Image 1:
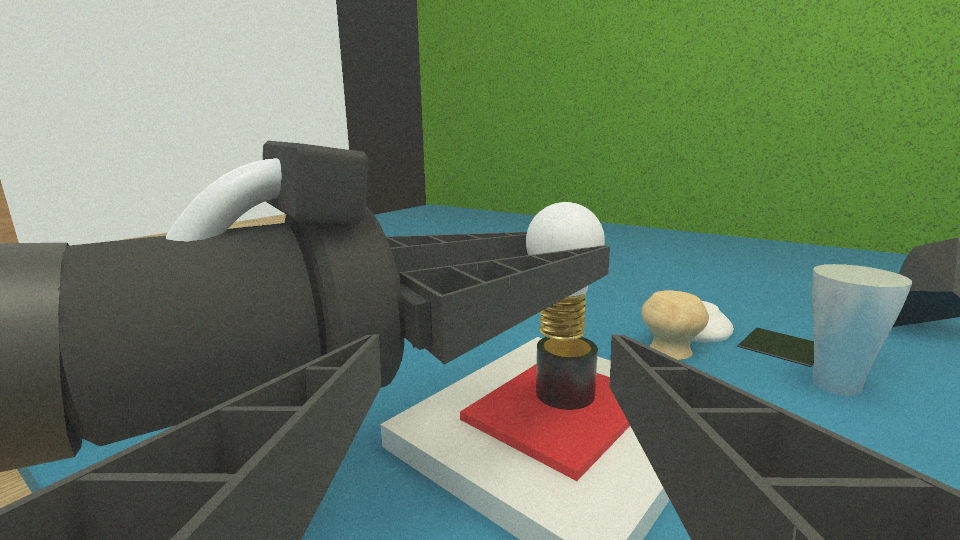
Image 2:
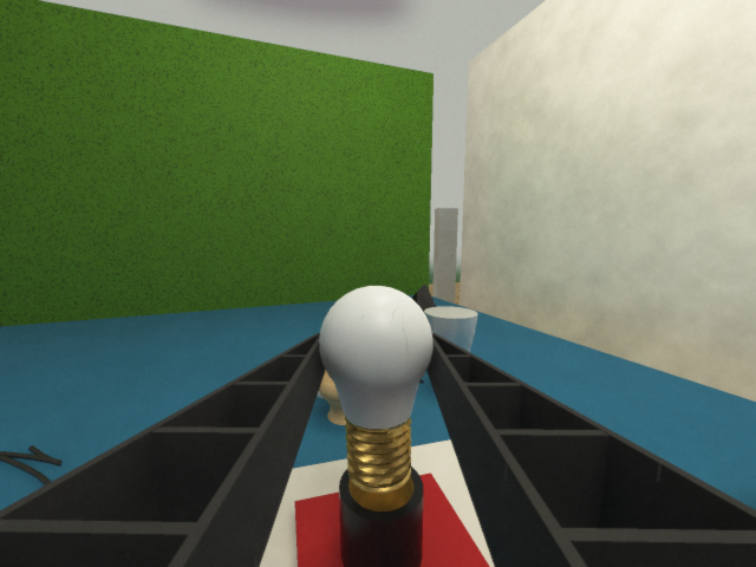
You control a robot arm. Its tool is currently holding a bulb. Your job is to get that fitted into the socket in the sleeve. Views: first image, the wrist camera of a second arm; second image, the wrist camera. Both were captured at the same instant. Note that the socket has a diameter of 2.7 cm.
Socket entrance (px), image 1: (567, 346)
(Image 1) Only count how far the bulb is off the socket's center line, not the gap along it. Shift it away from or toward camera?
Away
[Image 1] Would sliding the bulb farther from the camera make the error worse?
No
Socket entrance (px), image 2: (381, 484)
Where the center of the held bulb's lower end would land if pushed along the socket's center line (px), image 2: (379, 491)
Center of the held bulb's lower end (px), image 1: (561, 332)
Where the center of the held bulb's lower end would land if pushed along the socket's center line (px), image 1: (561, 347)
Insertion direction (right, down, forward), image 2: [0.01, 0.99, 0.16]
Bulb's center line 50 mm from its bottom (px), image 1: (564, 247)
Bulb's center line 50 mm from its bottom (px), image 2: (375, 350)
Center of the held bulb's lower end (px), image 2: (379, 470)
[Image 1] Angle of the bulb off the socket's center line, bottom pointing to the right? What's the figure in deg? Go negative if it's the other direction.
0
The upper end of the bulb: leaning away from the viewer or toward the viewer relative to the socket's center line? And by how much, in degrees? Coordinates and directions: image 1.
Away, 2°
